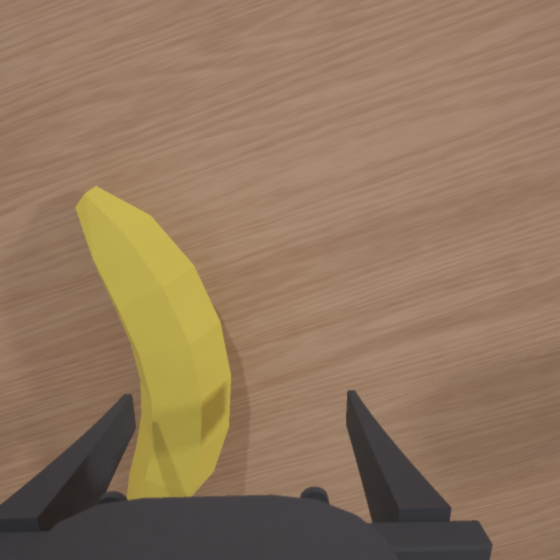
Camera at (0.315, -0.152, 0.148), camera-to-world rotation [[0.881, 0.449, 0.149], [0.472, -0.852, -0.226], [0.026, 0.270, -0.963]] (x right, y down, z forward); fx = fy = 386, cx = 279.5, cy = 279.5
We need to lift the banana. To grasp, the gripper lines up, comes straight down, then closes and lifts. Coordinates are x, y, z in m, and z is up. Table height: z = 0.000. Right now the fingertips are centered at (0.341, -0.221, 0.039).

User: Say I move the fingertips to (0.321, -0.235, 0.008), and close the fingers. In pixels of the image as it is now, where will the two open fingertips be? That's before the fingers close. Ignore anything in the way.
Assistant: (99, 370) and (271, 367)

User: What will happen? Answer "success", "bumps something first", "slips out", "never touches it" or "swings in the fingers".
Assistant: success
